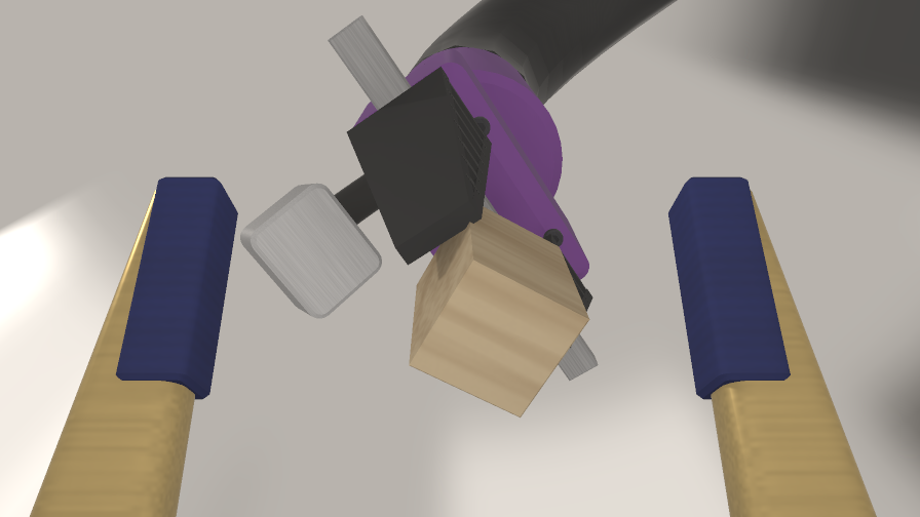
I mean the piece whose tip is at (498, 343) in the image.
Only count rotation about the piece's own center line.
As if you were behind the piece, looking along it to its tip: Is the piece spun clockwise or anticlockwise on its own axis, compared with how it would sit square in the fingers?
Clockwise

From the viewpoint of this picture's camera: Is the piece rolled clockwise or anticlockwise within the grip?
Anticlockwise

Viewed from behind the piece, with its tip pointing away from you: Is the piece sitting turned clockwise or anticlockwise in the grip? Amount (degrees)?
27 degrees clockwise
